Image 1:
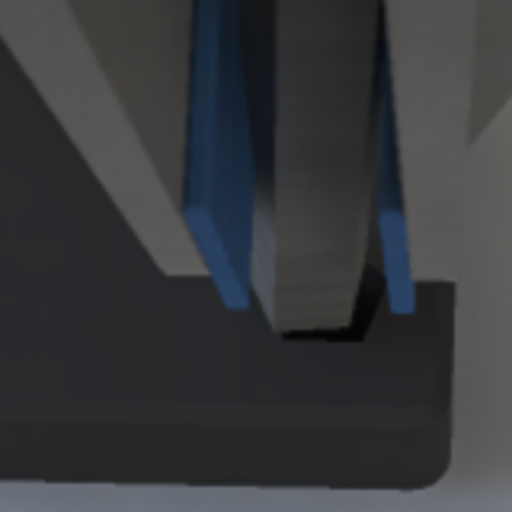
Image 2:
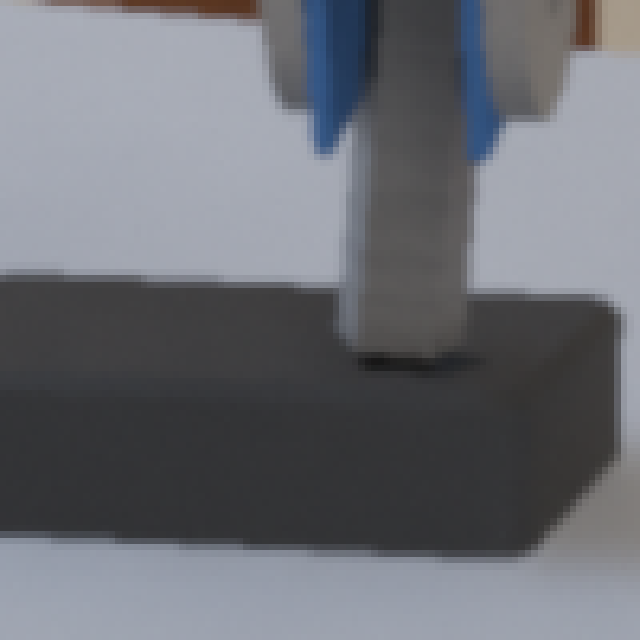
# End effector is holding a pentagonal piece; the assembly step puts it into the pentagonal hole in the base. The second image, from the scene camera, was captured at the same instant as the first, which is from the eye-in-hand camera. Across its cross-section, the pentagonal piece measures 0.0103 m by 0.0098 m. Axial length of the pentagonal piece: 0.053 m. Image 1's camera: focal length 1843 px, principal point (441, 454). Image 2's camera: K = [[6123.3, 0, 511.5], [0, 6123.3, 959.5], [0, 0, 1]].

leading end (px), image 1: (306, 283)
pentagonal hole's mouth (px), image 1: (326, 294)
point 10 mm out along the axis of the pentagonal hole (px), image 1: (319, 230)
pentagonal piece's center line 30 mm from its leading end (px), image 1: (315, 85)
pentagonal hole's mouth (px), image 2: (418, 362)
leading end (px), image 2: (399, 340)
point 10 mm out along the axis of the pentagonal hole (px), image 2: (418, 238)
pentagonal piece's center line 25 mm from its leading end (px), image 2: (422, 33)
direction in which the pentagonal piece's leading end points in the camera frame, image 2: [-0.08, 0.93, 0.36]
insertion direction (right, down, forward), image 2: [-0.01, 0.96, 0.28]
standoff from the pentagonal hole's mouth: 2 mm
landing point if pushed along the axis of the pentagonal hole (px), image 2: (399, 361)
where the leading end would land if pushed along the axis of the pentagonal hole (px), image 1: (308, 293)

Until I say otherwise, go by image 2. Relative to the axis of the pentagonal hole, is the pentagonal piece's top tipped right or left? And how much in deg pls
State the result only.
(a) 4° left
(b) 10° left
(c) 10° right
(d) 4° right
d

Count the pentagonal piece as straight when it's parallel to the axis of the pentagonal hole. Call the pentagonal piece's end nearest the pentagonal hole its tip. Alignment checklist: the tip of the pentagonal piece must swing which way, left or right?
right

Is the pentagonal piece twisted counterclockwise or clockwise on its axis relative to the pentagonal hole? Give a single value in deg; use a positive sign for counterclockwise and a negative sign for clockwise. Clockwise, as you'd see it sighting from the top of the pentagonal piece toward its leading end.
8

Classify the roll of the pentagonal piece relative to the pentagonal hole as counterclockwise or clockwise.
counterclockwise

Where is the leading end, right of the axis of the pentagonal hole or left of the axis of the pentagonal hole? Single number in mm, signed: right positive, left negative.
-2

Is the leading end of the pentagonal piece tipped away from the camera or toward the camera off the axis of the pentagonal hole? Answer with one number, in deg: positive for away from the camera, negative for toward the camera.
5

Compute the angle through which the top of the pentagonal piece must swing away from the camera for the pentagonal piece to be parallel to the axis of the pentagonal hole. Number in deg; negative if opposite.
5

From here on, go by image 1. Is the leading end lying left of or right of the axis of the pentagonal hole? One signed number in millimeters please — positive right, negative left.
-2

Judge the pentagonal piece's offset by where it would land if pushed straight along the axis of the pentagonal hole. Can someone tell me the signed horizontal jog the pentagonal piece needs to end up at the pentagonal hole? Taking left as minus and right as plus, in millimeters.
+2 mm

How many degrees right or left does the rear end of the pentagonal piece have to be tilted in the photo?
4° left.
